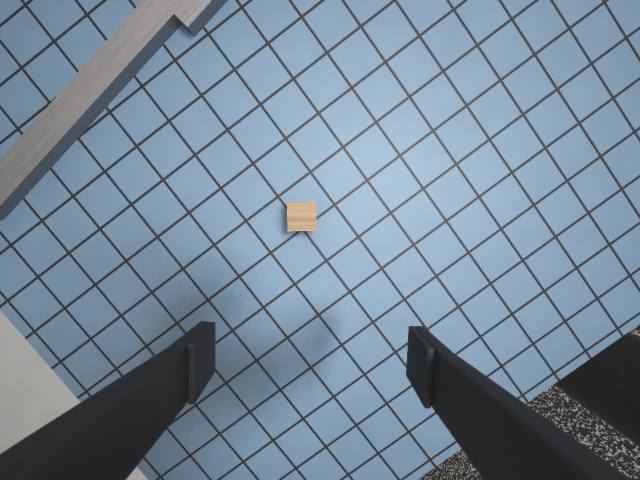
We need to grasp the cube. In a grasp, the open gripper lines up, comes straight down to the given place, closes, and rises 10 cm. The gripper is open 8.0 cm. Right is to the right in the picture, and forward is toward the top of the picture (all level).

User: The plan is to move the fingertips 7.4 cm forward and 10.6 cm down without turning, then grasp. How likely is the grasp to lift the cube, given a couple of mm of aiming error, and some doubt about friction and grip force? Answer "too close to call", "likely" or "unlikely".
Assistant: unlikely

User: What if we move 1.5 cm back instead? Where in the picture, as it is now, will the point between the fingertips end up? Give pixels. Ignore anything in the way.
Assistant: (311, 382)

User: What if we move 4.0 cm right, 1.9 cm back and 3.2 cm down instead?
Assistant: (388, 356)
